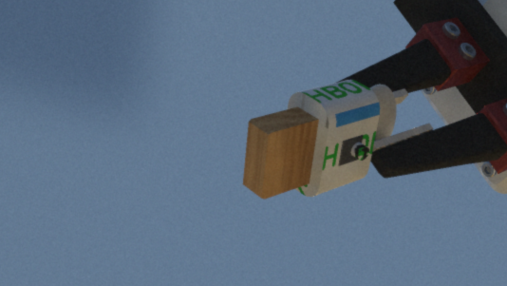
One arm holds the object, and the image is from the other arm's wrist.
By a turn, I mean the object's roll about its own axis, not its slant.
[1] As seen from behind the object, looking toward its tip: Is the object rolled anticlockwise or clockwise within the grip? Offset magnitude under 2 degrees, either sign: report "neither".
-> Clockwise

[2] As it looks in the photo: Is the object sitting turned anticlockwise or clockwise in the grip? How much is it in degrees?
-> 29.3 degrees anticlockwise

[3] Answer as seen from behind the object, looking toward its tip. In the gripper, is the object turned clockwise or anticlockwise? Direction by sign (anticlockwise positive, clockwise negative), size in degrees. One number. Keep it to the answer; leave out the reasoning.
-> -29.3

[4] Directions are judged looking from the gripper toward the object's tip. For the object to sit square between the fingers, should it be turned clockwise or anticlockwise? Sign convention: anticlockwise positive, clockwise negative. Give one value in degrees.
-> +29.3
